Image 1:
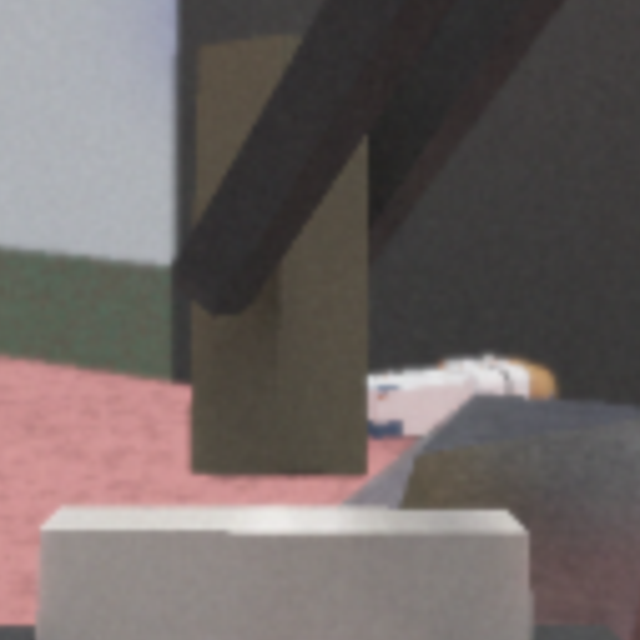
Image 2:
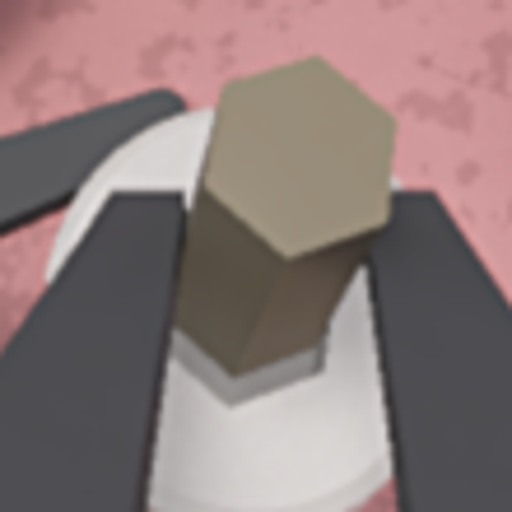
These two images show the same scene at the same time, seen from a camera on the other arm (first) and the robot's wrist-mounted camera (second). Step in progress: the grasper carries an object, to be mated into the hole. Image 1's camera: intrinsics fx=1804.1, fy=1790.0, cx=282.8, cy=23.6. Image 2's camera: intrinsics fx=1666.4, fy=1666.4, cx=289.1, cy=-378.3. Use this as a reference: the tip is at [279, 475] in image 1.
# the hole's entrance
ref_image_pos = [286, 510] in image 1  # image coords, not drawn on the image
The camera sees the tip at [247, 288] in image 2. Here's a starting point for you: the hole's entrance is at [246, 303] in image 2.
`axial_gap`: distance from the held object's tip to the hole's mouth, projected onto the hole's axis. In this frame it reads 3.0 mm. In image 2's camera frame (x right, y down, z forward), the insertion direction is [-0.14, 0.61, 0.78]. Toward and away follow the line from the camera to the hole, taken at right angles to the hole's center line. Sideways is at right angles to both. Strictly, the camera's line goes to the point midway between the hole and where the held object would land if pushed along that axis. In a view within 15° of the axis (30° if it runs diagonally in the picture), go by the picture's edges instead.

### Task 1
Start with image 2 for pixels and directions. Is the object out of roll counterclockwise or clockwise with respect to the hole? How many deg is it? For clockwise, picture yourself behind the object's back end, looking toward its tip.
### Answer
0.0°
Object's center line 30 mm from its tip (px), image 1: [282, 144]
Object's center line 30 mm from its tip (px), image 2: [289, 185]
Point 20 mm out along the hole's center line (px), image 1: [287, 283]
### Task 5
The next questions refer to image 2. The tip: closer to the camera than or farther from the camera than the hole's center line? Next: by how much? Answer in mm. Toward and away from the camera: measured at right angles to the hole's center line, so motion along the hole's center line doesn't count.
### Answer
Farther, 1 mm
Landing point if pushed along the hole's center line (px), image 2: [244, 296]
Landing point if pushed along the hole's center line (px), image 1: [279, 510]
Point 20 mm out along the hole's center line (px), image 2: [271, 240]
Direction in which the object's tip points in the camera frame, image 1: [-0.01, 0.96, -0.27]
